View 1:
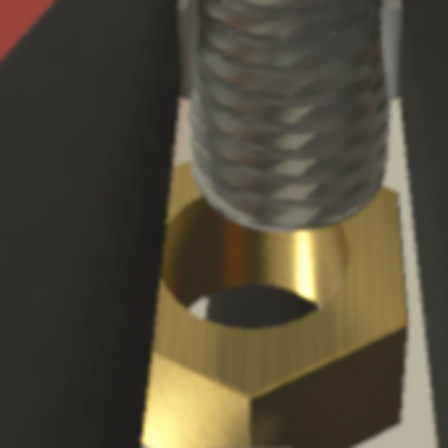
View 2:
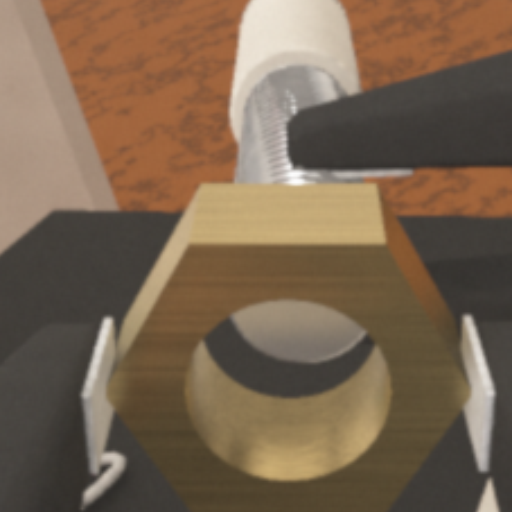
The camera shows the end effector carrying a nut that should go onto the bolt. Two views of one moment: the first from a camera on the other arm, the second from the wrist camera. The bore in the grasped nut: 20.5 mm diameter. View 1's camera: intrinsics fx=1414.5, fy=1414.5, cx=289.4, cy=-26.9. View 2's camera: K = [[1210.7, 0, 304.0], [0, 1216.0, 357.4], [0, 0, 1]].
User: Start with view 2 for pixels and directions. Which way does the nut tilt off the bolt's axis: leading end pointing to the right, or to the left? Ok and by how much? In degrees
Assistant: 1° right

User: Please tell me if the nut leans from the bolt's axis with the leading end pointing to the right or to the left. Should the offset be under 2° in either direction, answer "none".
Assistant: none

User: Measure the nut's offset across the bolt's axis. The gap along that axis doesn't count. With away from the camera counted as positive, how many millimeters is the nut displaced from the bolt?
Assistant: -3.9 mm

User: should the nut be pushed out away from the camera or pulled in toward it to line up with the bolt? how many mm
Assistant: pushed out away from the camera, 3.9 mm

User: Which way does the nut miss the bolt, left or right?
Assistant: left
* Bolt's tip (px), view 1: (290,165)
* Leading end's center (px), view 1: (253,252)
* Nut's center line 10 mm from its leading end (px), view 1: (254,313)
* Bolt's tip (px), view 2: (303,296)
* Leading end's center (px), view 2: (289,318)
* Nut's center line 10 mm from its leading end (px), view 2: (288,360)
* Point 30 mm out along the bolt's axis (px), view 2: (307,420)
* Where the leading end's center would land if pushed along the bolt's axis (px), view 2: (289,267)
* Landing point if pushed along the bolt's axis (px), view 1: (251,153)
